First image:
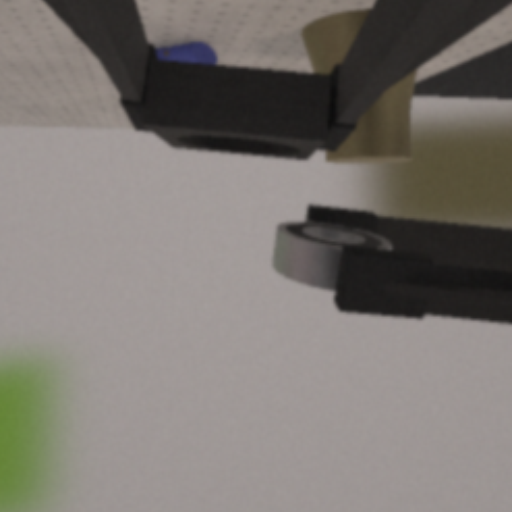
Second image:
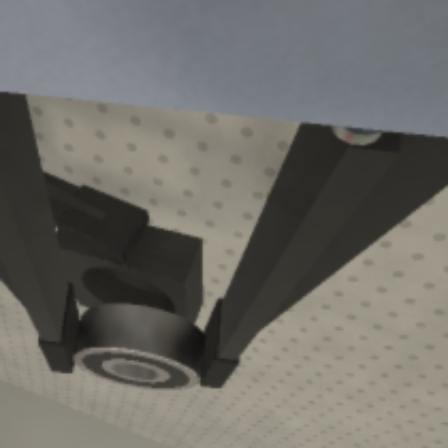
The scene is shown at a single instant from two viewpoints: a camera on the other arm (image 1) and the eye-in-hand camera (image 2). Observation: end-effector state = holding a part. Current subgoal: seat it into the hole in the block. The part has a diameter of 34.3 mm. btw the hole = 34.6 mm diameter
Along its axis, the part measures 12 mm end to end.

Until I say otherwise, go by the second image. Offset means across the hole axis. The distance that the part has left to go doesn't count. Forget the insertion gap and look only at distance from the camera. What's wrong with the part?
Too close to the camera.

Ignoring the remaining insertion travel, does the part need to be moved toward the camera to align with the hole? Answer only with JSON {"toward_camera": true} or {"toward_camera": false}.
{"toward_camera": false}

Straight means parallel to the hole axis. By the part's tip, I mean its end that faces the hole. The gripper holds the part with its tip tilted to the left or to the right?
The tip is tilted to the left.

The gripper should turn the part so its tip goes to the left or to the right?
So the tip goes to the right.
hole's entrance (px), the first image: x=238, y=146
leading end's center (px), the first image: x=333, y=234
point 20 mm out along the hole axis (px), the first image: x=231, y=219
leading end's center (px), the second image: x=143, y=330
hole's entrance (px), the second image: x=128, y=296
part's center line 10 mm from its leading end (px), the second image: x=136, y=365
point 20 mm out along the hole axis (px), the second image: x=106, y=347
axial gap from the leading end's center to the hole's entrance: 21.8 mm
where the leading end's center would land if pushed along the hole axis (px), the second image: x=170, y=263
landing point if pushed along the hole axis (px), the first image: x=338, y=162
